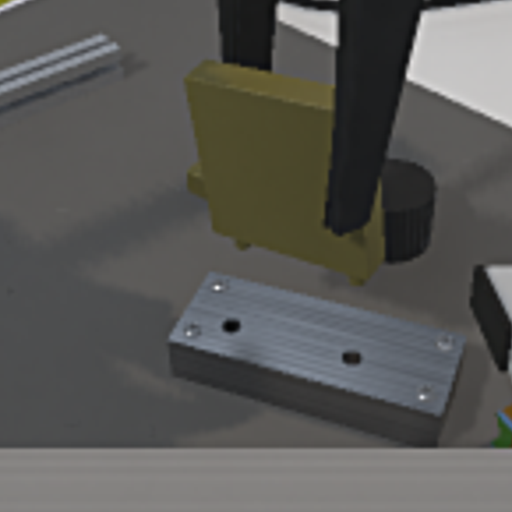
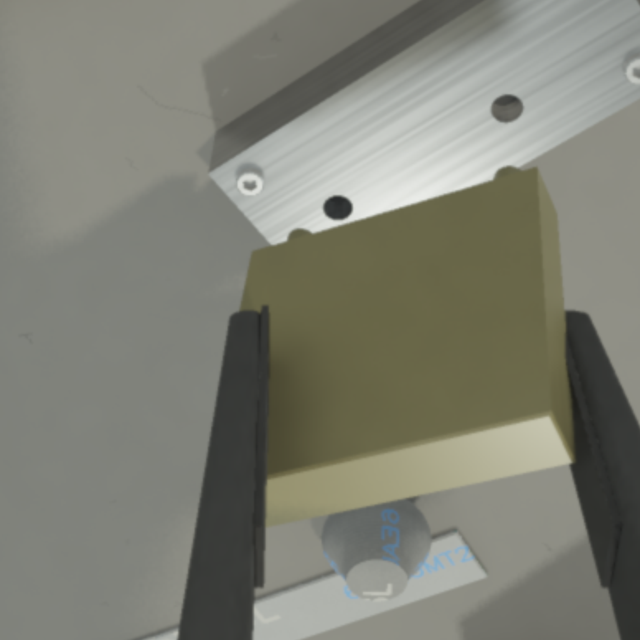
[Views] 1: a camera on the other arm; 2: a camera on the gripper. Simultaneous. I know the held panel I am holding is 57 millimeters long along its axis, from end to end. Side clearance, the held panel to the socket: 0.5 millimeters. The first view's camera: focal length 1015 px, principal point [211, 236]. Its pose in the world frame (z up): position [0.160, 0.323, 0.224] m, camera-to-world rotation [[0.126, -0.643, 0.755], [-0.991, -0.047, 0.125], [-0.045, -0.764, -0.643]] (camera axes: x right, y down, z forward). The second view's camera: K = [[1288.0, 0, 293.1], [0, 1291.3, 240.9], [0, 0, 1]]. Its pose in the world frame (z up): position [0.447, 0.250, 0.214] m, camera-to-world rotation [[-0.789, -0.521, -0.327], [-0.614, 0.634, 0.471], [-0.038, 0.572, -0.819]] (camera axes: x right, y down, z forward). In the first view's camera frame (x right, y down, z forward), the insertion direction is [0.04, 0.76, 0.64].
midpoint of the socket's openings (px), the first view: [290, 341]
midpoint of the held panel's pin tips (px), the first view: [298, 263]
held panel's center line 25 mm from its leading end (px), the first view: [289, 190]
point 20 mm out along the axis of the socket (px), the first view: [290, 290]
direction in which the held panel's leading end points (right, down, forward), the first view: [0.15, 0.77, 0.62]
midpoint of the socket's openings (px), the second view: [420, 159]
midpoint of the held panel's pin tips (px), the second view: [402, 207]
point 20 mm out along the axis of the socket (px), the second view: [425, 222]
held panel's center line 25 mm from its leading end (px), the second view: [394, 311]
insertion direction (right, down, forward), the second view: [0.04, -0.57, 0.82]
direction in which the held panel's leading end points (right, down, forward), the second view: [0.11, -0.63, 0.77]
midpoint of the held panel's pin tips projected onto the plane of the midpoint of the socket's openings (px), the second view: [398, 132]
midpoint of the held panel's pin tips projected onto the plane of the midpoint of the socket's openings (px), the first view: [297, 325]

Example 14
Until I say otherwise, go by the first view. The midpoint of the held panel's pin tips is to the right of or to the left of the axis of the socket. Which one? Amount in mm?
2.1 mm right

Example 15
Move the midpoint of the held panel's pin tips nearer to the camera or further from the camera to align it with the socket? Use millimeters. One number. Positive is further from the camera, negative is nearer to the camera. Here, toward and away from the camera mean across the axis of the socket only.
-6.5

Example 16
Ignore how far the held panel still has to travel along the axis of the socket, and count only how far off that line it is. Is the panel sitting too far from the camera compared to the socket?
Yes

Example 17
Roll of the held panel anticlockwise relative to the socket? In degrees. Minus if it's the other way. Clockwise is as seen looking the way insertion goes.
-11

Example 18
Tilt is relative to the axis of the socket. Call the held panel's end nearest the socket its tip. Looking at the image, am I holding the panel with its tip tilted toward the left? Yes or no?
No

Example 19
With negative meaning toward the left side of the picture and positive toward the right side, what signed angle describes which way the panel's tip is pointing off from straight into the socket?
+6°

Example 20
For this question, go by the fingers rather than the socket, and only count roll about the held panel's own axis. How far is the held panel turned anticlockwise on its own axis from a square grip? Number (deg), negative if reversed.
+25

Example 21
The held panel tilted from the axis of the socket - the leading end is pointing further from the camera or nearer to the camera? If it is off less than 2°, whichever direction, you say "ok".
ok

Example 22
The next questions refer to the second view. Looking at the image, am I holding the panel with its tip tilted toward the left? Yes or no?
No

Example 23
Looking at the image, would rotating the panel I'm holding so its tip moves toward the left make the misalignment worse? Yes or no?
No
